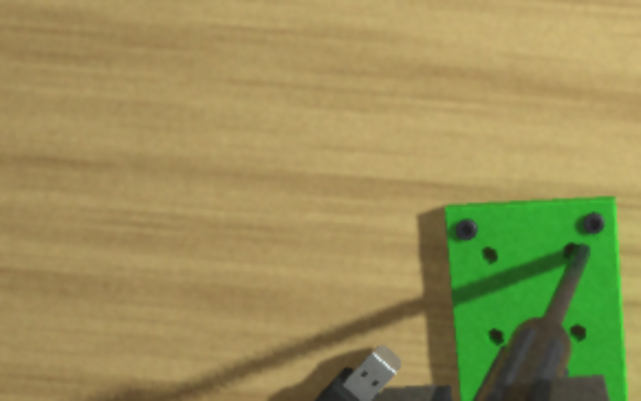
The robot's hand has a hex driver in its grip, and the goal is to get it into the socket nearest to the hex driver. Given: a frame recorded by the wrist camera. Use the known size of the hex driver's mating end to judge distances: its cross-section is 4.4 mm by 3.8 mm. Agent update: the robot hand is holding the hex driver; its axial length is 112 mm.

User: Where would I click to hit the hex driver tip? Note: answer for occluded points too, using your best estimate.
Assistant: (582, 250)
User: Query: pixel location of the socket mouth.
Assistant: (571, 251)
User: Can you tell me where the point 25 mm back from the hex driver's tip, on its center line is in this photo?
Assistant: (567, 285)
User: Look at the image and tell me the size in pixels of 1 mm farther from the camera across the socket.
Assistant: 3.8
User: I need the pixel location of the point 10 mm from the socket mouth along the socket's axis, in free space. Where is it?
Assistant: (567, 264)
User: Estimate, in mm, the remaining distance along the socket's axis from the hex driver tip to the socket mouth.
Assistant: 0 mm
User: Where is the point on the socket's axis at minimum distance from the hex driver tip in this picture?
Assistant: (571, 251)
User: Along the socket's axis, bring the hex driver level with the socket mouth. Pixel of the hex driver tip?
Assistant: (582, 250)
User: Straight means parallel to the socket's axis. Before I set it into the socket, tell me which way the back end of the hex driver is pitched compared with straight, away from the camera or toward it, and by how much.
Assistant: Away from the camera by 2°
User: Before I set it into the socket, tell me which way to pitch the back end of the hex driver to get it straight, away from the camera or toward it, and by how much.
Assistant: Toward the camera by 2°
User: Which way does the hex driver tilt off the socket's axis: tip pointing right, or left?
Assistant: right
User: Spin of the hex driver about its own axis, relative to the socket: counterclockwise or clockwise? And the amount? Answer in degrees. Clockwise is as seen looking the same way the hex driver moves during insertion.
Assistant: Unclear from this view: probably between 23 deg clockwise and 8 deg counterclockwise. A closer look or another angle would help.
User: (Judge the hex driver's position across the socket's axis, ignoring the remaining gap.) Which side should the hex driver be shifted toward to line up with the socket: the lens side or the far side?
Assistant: the far side
